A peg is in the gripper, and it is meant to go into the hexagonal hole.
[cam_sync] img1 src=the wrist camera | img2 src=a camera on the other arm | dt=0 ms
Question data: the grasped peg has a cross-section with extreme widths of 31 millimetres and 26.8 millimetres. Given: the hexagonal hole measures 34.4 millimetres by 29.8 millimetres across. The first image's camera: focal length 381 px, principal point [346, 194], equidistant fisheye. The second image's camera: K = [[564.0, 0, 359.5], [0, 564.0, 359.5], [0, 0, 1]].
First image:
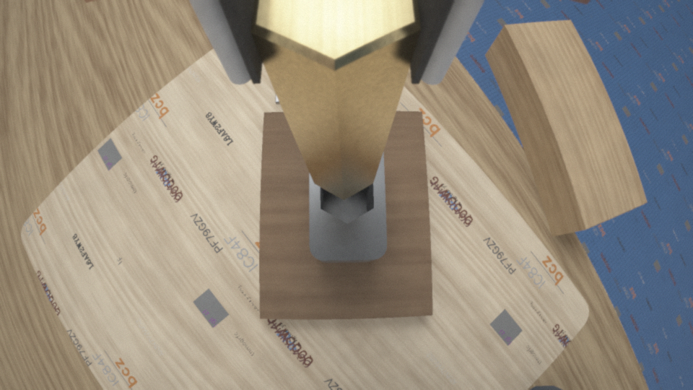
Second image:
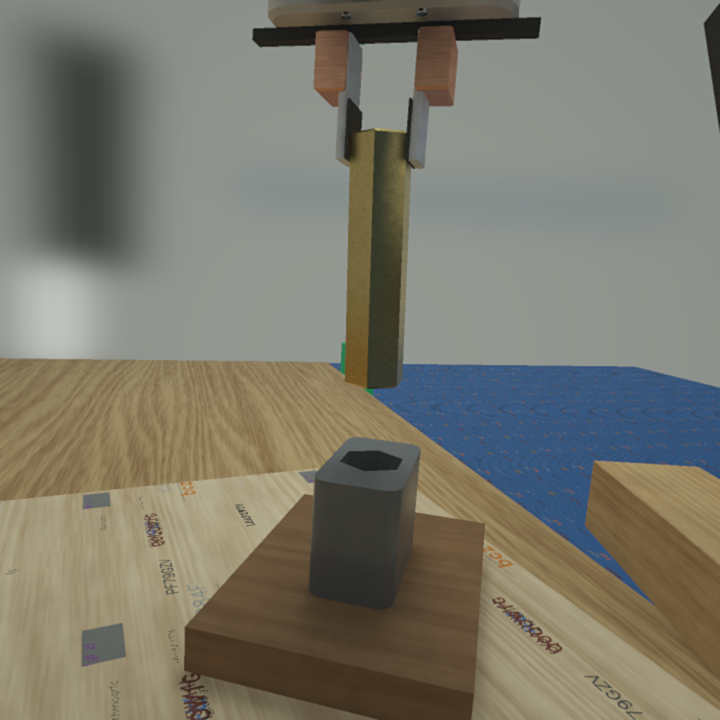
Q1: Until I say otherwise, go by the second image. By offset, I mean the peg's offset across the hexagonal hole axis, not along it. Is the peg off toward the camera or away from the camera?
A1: away from the camera
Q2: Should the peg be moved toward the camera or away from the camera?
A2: toward the camera
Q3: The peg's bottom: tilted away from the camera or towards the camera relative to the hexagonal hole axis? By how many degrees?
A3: away, 1°
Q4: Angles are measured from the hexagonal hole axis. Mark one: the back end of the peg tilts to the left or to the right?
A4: left
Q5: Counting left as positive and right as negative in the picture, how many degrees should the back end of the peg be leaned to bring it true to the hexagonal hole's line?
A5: -2°
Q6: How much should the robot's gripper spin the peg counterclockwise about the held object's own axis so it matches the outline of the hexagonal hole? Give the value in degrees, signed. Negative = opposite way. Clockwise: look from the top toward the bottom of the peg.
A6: 1
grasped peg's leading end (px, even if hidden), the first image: [343, 167]
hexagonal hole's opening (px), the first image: [347, 193]
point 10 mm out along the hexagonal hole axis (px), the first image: [347, 189]
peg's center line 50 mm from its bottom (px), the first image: [341, 130]
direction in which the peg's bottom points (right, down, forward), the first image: [0.00, 0.17, 0.99]
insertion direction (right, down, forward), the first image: [-0.03, 0.20, 0.98]
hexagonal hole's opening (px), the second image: [371, 460]
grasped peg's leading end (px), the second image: [373, 383]
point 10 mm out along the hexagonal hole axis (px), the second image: [373, 441]
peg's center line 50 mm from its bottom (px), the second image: [377, 285]
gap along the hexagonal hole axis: 39.7 mm
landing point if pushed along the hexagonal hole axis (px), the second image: [368, 457]
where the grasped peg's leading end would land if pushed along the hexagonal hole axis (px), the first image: [342, 186]
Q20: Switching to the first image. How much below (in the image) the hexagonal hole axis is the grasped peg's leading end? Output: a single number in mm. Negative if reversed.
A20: -3.9
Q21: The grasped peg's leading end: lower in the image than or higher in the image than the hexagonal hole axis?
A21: higher
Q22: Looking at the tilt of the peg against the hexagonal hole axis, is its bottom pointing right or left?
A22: right
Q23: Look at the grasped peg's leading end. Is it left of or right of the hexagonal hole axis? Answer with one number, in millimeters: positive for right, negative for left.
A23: -2.6
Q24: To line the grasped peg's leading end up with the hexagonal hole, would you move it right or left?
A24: right
